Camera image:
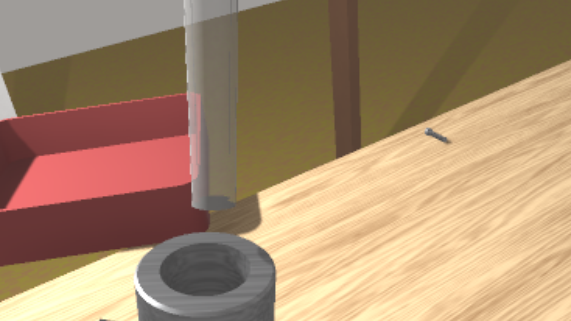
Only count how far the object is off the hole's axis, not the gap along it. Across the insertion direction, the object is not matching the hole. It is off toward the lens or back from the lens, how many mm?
Back from the lens, 6 mm.

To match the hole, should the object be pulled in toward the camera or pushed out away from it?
Pulled in

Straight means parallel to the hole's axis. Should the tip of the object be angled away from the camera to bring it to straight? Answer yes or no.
yes

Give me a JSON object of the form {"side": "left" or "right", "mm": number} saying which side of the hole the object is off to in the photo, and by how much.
{"side": "right", "mm": 1}
